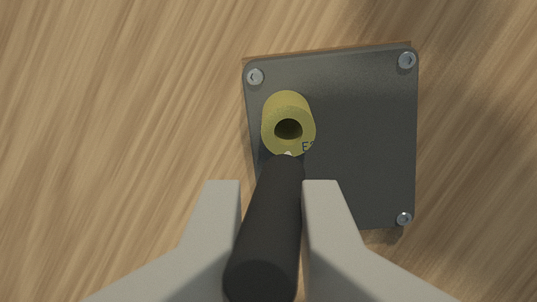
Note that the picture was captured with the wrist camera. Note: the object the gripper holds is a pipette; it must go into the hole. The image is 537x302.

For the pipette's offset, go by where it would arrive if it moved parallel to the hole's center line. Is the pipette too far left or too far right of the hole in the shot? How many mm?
Left, 0.9 mm
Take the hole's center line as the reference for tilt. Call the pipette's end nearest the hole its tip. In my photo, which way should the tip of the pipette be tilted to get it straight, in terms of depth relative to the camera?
Toward the camera
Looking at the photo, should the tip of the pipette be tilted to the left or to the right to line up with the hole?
To the left.
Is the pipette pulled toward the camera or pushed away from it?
pushed
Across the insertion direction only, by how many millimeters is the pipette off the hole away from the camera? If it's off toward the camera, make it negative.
+4.5 mm
